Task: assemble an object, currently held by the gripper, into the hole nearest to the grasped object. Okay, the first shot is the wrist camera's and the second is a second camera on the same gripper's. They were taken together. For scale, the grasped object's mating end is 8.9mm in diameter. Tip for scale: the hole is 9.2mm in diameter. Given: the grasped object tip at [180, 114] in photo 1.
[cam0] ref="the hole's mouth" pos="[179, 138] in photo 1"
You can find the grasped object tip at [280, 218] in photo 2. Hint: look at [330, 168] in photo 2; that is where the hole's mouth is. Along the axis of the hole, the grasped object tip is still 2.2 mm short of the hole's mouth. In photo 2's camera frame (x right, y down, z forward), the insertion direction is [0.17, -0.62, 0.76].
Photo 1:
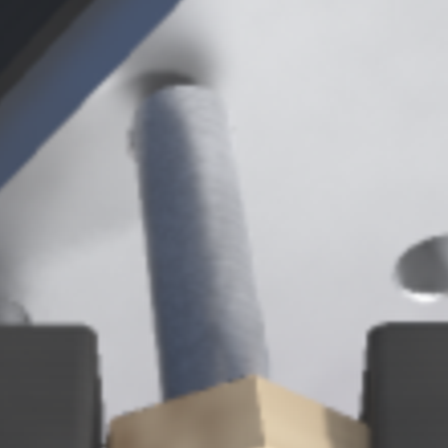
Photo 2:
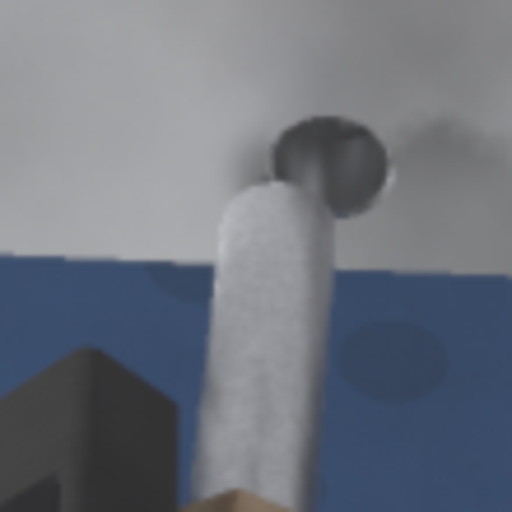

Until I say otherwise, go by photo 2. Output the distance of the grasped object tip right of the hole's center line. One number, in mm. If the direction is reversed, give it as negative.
-3.4
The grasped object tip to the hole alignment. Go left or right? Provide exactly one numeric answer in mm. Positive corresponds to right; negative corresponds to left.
+3.4
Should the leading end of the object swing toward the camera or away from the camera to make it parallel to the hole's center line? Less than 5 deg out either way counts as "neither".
neither
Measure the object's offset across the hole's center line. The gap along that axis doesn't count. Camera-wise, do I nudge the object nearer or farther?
nearer
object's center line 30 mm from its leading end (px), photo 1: [215, 375]
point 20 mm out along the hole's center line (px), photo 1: [208, 299]
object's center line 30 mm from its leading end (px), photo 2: [252, 502]
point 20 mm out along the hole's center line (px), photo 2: [311, 340]
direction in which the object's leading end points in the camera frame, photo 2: [0.15, -0.64, 0.75]
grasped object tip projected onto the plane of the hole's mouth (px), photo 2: [282, 200]
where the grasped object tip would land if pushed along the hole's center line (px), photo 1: [176, 98]
